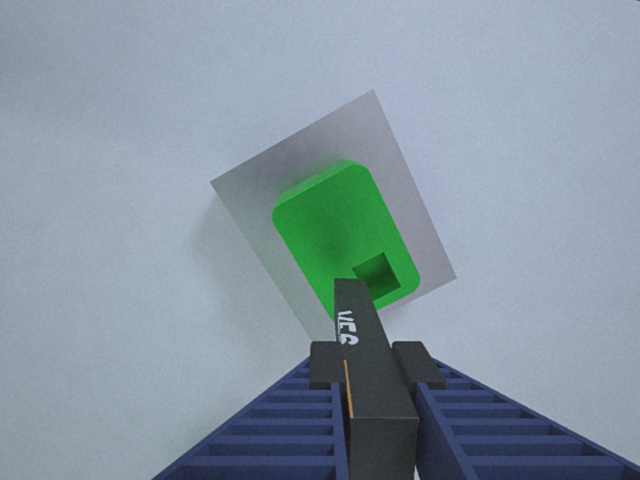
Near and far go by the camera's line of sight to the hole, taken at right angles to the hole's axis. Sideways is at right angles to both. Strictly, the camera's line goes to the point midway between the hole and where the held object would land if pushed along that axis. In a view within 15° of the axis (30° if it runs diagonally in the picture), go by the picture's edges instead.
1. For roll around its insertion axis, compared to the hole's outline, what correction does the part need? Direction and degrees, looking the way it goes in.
Counterclockwise 28°
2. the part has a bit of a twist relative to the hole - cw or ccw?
cw
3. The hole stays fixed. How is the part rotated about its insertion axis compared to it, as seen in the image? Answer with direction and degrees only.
clockwise 28 degrees
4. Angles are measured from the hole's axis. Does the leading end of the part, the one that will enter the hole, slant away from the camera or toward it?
away
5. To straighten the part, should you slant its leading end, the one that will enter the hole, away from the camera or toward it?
toward
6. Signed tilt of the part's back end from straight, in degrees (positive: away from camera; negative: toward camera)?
-6°
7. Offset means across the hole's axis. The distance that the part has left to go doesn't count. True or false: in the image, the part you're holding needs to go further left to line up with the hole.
False
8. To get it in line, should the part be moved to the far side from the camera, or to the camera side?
To the far side from the camera, 9.0 mm.
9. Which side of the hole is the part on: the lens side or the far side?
the lens side
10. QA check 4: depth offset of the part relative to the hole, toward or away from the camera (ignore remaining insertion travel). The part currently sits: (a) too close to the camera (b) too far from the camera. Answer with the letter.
a
